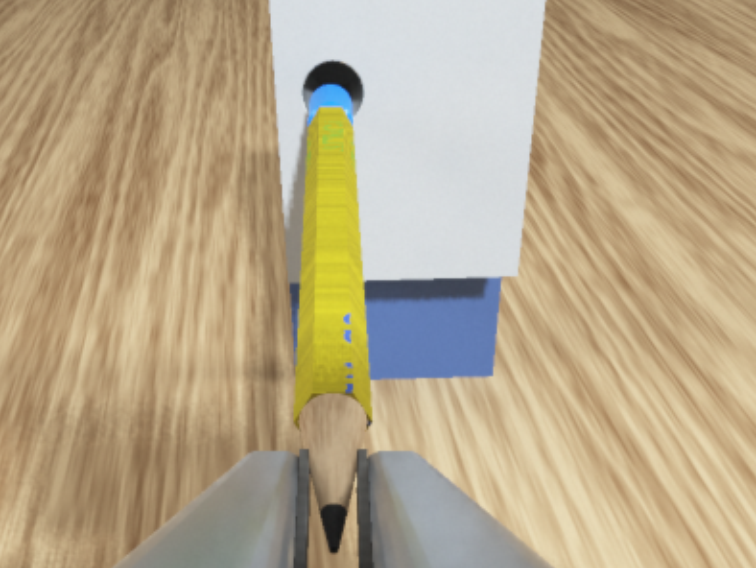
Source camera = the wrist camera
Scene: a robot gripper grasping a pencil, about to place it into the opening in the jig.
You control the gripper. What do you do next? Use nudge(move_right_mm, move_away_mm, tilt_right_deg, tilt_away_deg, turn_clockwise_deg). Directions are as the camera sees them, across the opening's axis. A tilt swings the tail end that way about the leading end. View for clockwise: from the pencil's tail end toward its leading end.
nudge(0.5, -0.6, 0, 0, 0)
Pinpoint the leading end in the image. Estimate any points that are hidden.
(330, 105)
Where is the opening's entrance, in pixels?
(332, 94)
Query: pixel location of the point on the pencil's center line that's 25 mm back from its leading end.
(330, 143)
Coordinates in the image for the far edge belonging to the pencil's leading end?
(330, 123)
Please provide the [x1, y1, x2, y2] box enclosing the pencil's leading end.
[313, 88, 347, 122]
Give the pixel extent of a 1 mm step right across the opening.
4.4
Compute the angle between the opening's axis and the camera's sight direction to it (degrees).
16
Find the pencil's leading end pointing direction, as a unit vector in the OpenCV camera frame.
[0.00, -0.63, 0.77]
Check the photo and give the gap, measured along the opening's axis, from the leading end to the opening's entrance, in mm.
6.3
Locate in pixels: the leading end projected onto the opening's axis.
(332, 102)
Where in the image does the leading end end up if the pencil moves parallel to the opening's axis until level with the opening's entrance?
(330, 97)
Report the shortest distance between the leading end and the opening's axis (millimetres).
0.8
